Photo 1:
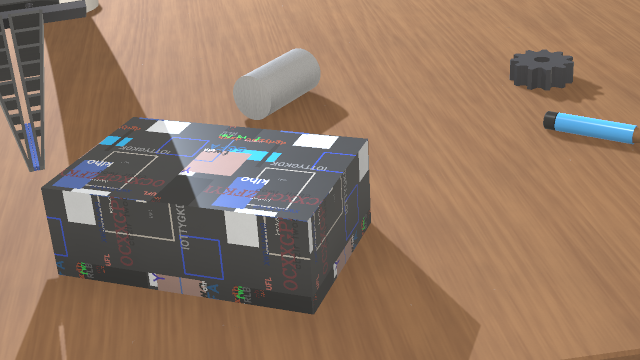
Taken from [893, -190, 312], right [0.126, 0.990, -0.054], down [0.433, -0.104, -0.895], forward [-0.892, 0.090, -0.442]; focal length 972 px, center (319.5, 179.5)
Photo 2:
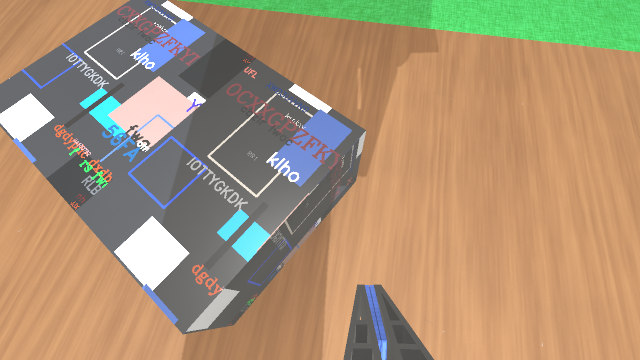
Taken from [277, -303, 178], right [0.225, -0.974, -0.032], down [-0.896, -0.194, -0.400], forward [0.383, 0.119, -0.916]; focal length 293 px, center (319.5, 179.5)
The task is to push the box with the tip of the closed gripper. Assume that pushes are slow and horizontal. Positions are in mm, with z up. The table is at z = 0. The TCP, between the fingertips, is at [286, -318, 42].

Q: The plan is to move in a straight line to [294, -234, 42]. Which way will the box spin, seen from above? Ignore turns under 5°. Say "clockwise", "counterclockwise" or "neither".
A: clockwise

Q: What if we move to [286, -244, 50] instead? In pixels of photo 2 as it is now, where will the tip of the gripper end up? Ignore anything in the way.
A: [203, 253]

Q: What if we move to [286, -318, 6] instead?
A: [360, 297]

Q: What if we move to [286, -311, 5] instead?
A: [347, 294]

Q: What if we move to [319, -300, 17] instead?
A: [340, 226]
